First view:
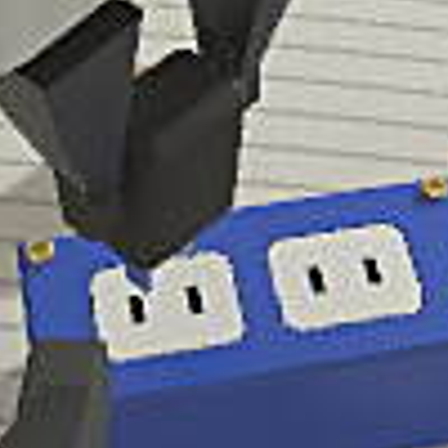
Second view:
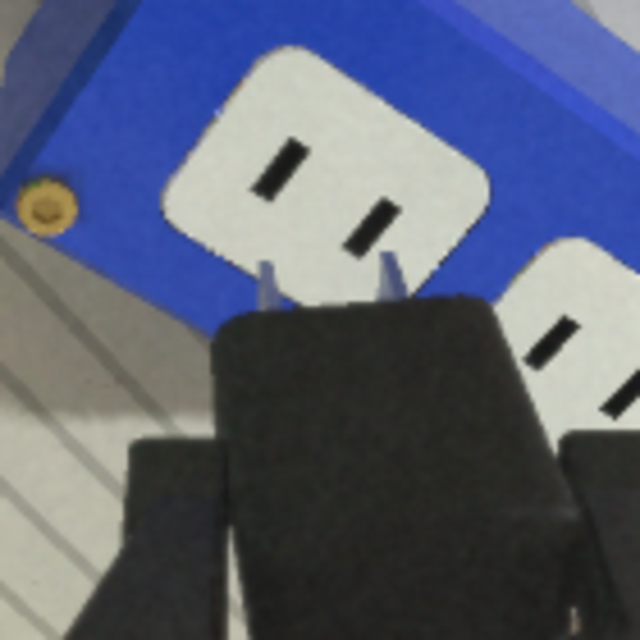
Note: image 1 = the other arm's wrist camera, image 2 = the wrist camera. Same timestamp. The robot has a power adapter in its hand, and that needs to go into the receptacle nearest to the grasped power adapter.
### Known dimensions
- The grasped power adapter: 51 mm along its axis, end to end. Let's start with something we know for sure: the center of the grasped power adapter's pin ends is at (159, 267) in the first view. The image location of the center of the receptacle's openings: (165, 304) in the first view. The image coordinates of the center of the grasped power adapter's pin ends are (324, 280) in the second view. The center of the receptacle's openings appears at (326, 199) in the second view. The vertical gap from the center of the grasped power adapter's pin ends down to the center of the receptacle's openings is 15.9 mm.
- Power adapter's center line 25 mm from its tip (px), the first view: (163, 189)
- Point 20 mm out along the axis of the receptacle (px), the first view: (159, 248)
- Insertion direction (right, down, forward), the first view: [0.00, 0.52, 0.86]
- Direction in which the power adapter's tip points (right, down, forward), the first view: [-0.09, 0.53, 0.85]
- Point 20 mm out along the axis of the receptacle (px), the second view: (343, 289)
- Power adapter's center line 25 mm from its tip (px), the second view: (366, 425)
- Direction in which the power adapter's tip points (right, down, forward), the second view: [-0.12, -0.65, 0.75]
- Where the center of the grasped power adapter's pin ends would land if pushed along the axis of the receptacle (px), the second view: (313, 209)
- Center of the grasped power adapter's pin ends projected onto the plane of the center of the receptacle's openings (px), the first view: (164, 311)
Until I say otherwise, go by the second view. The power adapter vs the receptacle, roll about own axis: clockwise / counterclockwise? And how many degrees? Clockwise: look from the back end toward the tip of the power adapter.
37 degrees counterclockwise
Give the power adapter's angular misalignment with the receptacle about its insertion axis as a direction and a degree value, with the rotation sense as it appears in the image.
anticlockwise 37 deg
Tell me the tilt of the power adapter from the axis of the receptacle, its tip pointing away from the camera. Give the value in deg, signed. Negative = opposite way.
-4
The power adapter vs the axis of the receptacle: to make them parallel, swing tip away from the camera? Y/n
Yes
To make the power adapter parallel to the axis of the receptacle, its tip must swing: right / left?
Right
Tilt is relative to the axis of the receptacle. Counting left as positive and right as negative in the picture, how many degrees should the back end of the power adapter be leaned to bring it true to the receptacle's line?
3°
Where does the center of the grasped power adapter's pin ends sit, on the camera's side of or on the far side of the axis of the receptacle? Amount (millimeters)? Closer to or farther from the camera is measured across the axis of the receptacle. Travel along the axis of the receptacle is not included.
0.9 mm to the far side
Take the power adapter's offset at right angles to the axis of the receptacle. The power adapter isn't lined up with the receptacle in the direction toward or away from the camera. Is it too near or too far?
Too far
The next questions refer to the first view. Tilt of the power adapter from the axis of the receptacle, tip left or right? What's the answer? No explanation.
Left
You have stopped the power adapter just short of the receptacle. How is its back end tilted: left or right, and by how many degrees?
Right, 5°
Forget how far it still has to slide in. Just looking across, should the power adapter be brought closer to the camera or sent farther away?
farther away
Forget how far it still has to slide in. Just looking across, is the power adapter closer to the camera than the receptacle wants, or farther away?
closer
